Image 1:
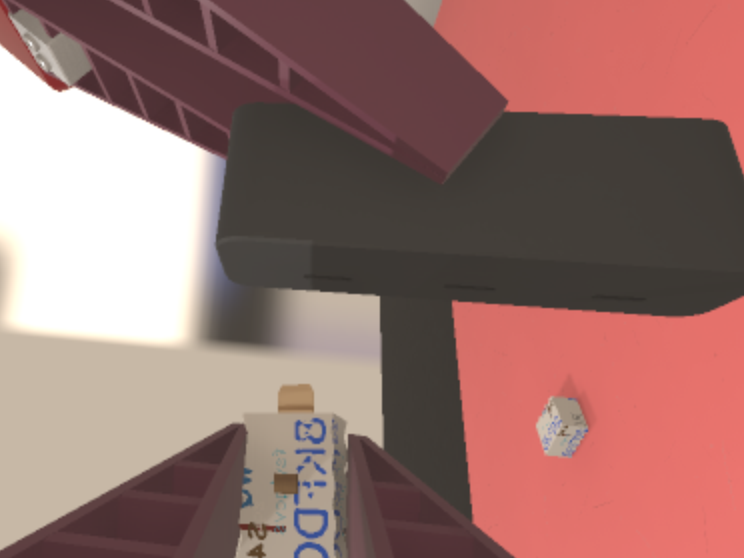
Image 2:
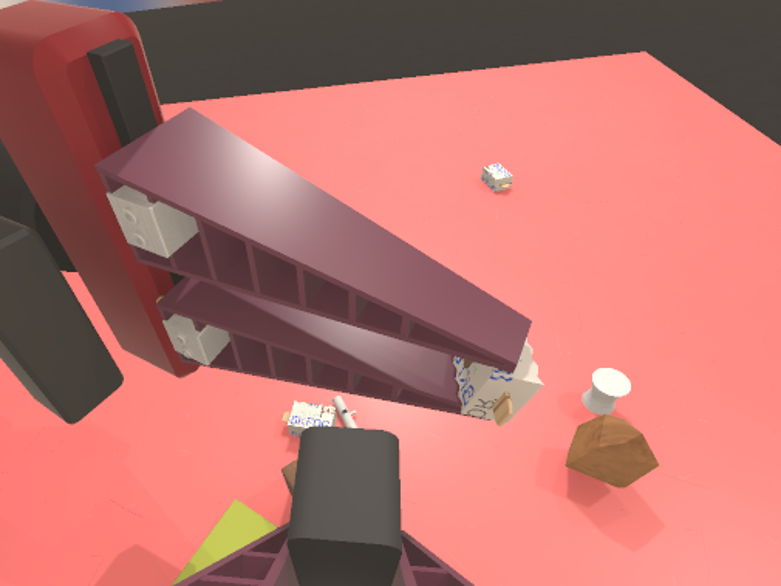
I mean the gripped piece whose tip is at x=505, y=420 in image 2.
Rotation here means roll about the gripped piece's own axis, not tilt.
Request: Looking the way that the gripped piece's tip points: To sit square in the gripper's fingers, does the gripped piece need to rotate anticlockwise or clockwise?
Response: clockwise

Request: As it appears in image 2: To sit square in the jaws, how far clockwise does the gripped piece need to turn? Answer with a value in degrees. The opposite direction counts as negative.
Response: -14
